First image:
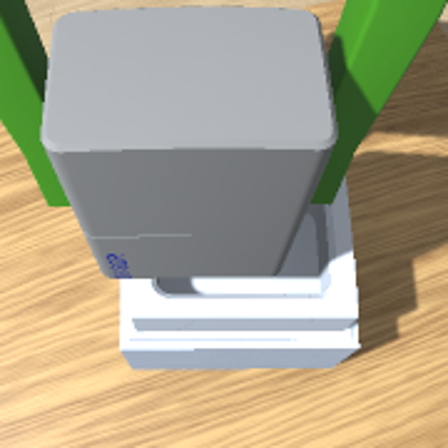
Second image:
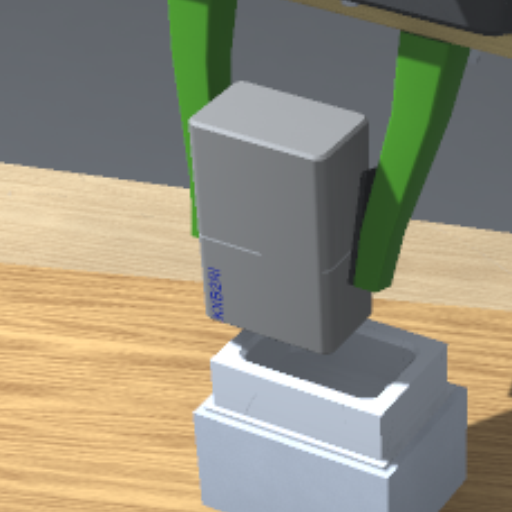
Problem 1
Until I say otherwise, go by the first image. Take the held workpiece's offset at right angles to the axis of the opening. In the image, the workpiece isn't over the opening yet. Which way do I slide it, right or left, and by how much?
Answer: Right, 13.8 mm
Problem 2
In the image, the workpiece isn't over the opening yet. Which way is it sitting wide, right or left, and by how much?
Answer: Left, 13.8 mm
